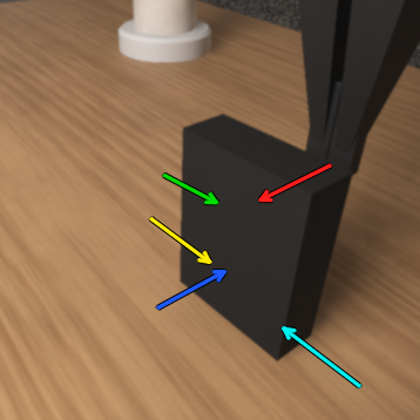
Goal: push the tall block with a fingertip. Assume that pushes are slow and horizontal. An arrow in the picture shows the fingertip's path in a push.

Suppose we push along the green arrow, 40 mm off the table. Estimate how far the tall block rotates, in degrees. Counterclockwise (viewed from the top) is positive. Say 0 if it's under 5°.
0
